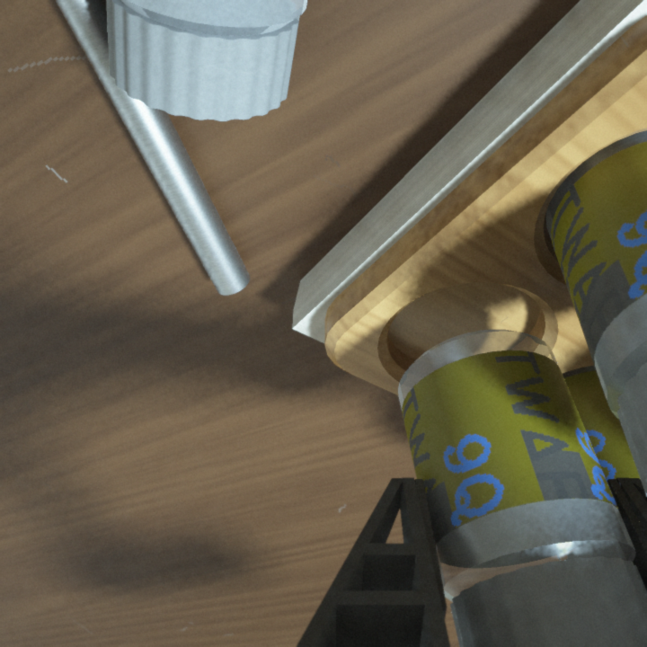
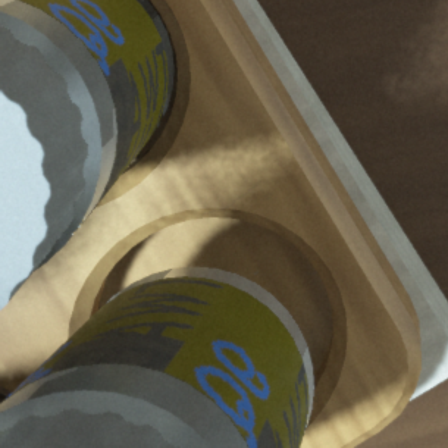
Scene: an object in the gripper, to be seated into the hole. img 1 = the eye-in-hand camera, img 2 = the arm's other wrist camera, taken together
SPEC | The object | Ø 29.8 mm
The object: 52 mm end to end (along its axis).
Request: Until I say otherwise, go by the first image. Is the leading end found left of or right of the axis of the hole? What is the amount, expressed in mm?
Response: right, 0.3 mm
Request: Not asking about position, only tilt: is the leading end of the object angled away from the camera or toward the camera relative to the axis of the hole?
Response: toward
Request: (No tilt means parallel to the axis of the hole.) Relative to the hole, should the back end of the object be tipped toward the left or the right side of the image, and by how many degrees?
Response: Toward the left side, 6 degrees
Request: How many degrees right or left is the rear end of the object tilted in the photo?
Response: 6° right.
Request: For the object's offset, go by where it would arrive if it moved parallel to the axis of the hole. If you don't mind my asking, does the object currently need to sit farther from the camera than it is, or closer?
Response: farther
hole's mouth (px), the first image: (466, 344)
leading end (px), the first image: (472, 370)
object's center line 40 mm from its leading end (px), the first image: (540, 585)
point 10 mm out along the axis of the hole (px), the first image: (474, 385)
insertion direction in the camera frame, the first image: [0.00, -0.75, 0.66]
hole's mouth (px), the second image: (209, 340)
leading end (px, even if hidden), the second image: (195, 382)
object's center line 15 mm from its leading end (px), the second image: (159, 438)
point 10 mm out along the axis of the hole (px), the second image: (196, 378)
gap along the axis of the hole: 7.7 mm
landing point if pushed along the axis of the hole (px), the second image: (206, 352)
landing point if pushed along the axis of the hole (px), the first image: (466, 339)
